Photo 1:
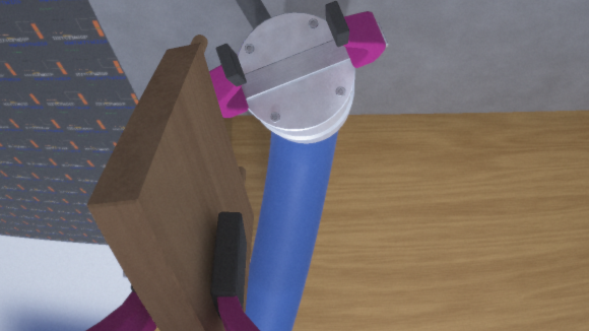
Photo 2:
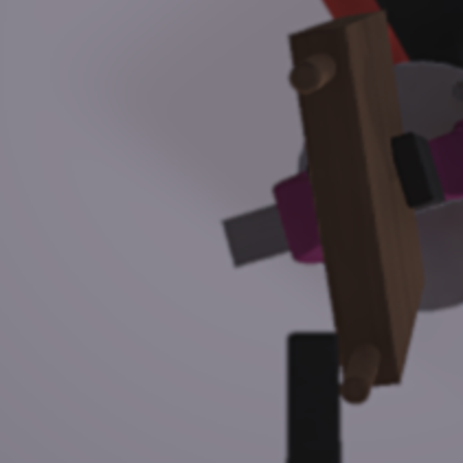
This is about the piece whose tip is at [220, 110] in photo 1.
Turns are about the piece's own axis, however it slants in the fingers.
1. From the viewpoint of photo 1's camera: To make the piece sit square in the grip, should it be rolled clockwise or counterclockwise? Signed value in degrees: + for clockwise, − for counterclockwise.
10

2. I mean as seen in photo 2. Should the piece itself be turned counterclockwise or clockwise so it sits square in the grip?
counterclockwise

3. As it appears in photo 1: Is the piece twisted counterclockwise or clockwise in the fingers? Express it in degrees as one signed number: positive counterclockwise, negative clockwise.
10

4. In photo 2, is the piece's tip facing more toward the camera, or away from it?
toward

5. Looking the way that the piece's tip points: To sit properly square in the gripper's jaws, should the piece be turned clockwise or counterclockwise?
clockwise
